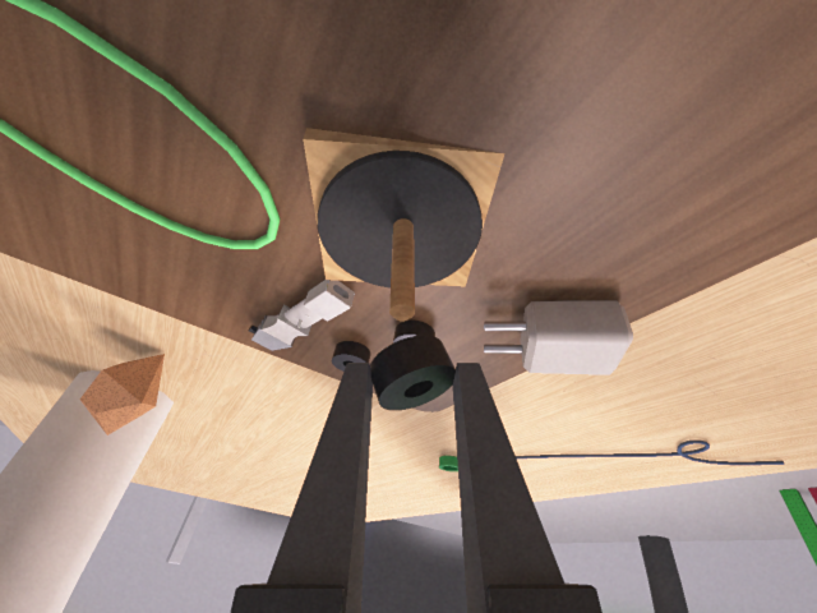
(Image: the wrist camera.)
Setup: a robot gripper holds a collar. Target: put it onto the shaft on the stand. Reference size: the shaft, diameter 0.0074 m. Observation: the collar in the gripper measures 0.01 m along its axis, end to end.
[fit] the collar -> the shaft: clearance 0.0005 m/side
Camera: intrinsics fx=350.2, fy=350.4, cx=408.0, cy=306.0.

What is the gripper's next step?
Tilt the collar's rear end 20° to the left, pivoting on its leading end. Shift the collar 1.4 mm to the left and 5.4 mm toward the viewer. Then slide it straight on.
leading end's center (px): (406, 359)
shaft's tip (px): (402, 316)
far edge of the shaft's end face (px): (402, 321)
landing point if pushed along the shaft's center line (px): (406, 327)
